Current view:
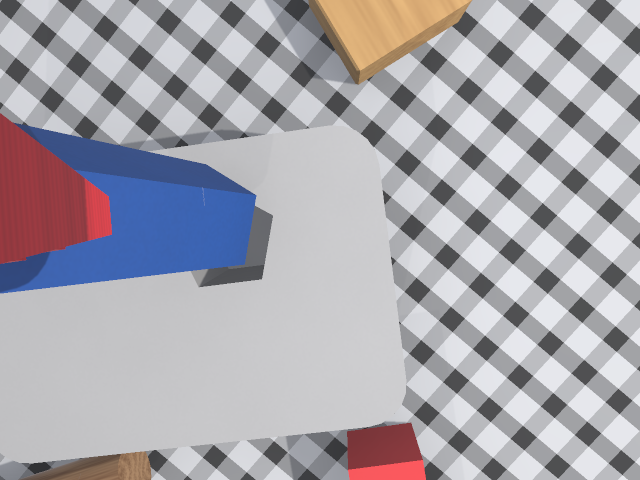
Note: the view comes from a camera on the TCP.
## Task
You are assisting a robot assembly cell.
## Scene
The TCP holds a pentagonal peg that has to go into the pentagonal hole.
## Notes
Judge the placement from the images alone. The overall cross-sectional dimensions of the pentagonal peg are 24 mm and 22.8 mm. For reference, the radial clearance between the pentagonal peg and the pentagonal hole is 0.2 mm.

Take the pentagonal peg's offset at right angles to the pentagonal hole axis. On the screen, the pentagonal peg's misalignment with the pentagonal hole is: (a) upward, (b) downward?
(a) upward

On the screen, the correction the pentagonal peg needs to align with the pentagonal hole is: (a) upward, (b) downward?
(b) downward

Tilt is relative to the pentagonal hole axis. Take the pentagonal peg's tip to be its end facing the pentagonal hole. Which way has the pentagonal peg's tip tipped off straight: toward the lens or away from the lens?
Toward the lens, by 20.0°.

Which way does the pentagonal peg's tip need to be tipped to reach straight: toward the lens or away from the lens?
Away from the lens, by 20.0°.

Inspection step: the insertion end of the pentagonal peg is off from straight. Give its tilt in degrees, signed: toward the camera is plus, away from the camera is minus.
20.0°

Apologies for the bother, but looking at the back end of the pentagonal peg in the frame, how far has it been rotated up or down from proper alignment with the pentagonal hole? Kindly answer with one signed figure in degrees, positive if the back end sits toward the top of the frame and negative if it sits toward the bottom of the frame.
+8.3°
